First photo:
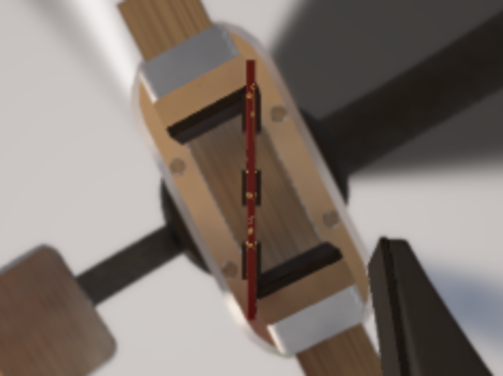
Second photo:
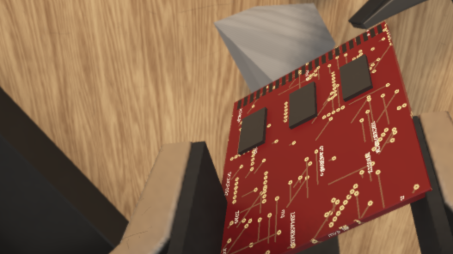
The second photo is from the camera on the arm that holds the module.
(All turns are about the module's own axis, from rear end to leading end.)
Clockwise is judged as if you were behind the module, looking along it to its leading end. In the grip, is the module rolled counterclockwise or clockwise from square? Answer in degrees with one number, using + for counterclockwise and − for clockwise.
26
